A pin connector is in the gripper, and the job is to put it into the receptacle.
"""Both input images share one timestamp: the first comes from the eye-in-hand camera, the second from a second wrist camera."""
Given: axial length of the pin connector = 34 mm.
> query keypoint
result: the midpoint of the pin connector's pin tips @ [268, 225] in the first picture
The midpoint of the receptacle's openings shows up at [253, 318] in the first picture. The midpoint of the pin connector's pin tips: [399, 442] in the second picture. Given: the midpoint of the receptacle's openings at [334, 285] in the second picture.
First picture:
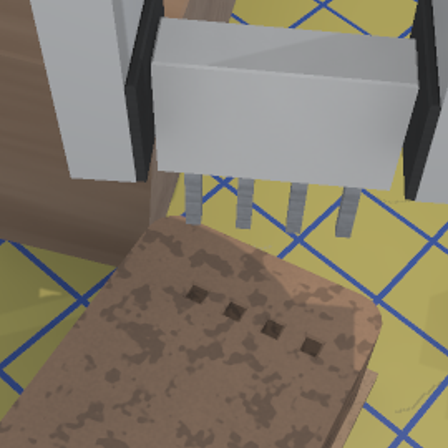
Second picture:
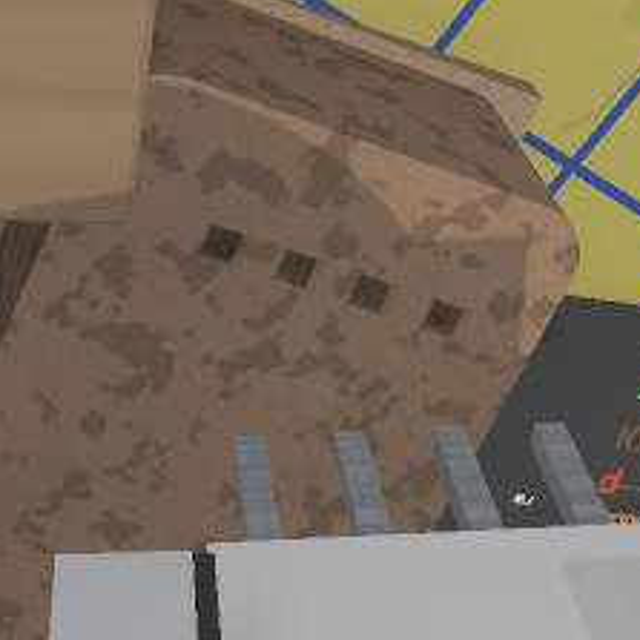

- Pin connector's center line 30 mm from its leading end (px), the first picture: [283, 76]
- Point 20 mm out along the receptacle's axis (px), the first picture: [260, 253]
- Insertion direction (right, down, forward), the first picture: [-0.06, 0.53, 0.85]
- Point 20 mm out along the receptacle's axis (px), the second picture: [374, 414]
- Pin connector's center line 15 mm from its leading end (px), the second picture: [442, 581]
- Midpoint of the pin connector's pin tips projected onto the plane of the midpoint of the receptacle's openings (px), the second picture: [342, 271]
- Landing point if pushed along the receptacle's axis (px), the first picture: [257, 312]
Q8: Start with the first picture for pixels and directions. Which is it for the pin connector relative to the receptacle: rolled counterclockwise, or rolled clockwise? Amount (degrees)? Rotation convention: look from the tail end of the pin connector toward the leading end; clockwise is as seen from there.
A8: Counterclockwise, 23°
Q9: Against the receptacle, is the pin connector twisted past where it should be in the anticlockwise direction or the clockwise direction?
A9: anticlockwise
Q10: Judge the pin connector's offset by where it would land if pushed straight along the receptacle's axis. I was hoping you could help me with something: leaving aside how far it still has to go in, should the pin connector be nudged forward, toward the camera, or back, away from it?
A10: forward
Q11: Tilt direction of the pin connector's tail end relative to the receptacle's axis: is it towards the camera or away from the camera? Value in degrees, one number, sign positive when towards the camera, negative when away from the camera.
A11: 0
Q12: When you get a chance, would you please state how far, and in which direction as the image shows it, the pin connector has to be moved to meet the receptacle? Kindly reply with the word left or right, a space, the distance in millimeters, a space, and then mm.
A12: left 0.8 mm
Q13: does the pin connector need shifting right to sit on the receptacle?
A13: no
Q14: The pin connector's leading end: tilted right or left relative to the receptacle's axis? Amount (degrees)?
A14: Right, 1°
